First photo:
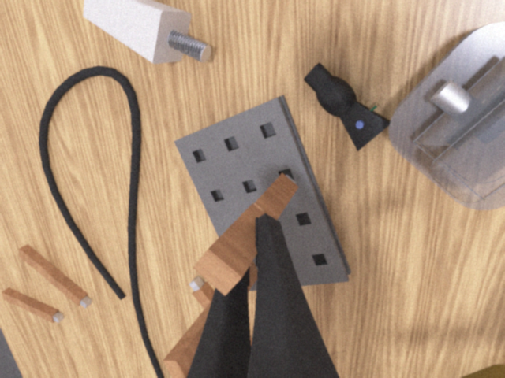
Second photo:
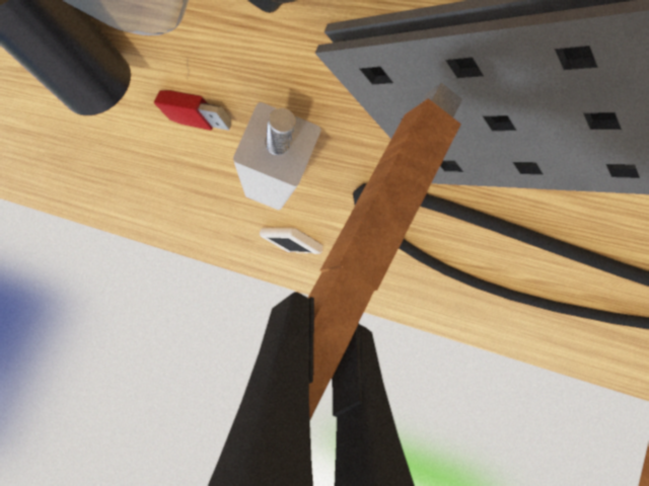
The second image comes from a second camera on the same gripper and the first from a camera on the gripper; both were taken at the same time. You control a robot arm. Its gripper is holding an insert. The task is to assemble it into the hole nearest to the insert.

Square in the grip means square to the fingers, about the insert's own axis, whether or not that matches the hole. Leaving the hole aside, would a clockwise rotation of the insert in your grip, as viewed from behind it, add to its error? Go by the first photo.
No
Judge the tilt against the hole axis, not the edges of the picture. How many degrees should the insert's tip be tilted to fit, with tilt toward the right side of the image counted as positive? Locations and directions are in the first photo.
6°
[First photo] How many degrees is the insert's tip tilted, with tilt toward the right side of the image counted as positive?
-6°
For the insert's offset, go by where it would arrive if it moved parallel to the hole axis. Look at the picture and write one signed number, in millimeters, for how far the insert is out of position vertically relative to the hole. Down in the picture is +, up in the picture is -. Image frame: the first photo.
-1.5 mm
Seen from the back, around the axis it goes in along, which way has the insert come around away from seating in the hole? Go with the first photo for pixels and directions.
Counterclockwise
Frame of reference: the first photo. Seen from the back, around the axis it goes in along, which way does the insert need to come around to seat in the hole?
Clockwise
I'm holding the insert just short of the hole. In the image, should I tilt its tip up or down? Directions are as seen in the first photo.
Up
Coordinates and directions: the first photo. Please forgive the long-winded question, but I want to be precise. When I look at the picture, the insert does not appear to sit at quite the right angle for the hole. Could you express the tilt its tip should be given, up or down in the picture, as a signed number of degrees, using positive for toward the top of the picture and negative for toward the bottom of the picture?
+6°
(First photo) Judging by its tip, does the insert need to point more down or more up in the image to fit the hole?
up
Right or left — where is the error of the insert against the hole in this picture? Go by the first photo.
Right
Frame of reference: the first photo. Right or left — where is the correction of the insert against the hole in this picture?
Left
